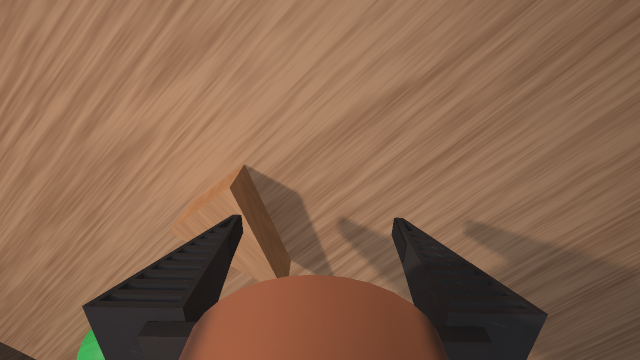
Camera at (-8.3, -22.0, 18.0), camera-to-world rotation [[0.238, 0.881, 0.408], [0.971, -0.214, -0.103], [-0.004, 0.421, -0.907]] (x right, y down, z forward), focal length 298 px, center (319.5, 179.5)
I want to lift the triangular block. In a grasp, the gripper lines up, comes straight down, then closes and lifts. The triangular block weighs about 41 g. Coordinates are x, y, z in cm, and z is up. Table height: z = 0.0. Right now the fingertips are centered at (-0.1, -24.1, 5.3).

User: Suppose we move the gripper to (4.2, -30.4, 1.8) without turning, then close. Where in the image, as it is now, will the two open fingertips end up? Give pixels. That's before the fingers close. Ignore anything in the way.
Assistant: (189, 264) and (299, 266)

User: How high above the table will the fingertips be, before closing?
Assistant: 1.8 cm

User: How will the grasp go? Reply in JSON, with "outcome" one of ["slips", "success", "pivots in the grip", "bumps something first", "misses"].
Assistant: {"outcome": "success"}

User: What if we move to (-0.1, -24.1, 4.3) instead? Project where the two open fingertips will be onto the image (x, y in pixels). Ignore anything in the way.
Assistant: (246, 214) and (388, 216)

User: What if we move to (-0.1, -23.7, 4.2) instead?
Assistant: (255, 210) and (396, 213)

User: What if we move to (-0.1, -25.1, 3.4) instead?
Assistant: (233, 208) and (367, 211)

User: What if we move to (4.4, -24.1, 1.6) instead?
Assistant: (278, 248) and (390, 250)
